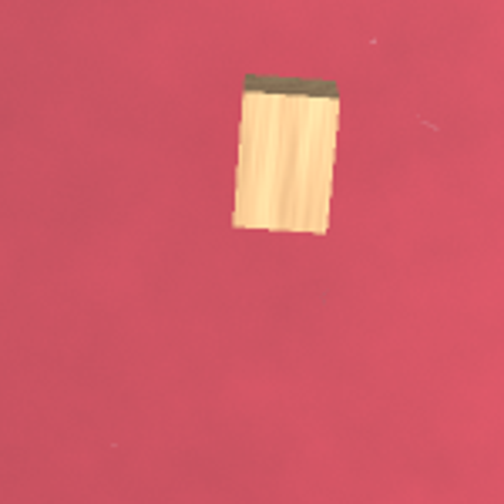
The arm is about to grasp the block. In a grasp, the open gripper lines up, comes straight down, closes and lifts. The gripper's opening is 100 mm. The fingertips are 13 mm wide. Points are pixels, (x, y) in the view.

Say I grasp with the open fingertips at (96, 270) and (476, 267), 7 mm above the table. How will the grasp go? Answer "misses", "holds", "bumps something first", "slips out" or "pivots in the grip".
misses
